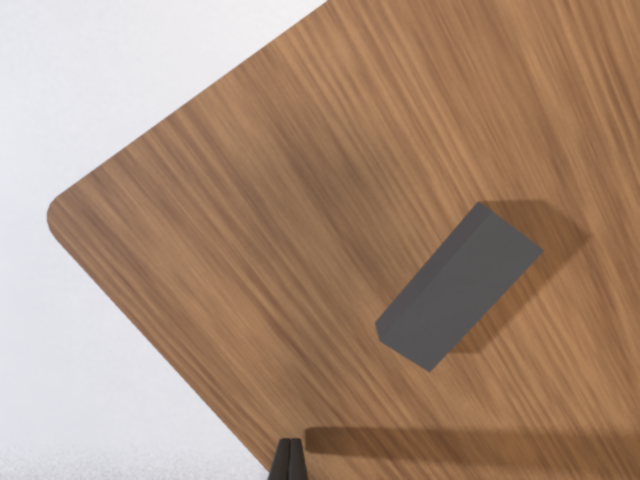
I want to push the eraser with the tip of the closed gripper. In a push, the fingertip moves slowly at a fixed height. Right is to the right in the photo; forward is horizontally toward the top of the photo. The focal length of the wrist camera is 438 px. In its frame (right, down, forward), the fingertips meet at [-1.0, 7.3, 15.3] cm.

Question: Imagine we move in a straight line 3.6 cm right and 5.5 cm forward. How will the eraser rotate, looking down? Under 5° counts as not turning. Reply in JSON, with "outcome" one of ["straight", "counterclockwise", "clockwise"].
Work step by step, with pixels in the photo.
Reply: The push goes from [291, 448] to [405, 307].
In the photo, it goes mostly up.
The center of mass is at [453, 289].
The push's line passes left of the center of mass.
Pushing up, left of the center of mass, turns it clockwise.
Answer: {"outcome": "clockwise"}

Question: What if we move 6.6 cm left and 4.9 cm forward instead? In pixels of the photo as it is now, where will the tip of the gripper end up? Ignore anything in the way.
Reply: [74, 327]
